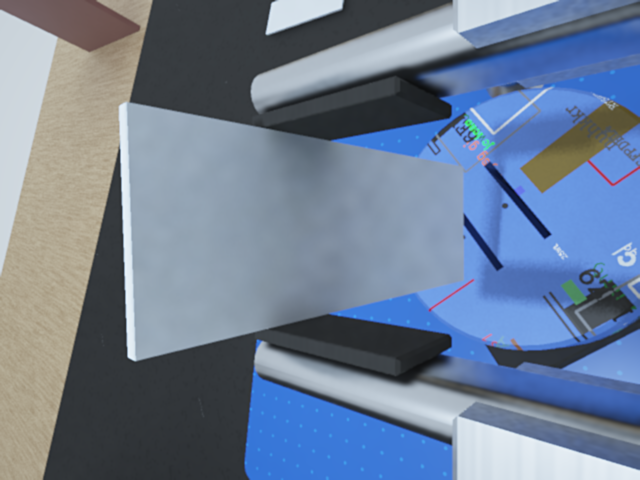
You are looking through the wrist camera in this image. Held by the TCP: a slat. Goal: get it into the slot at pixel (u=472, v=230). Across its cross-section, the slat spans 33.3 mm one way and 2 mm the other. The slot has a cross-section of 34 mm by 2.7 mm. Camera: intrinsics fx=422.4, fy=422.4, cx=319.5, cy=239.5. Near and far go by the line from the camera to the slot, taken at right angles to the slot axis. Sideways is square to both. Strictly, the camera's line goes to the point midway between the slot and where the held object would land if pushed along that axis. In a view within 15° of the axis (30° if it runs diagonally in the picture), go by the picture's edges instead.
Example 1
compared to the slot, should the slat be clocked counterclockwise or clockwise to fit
counterclockwise

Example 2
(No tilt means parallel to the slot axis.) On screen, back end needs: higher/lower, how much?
Higher, 12°

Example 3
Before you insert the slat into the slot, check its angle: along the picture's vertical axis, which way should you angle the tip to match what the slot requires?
Down

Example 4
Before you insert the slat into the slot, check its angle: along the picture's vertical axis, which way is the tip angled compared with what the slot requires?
Up

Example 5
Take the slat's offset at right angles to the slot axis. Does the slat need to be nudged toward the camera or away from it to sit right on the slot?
Away from it
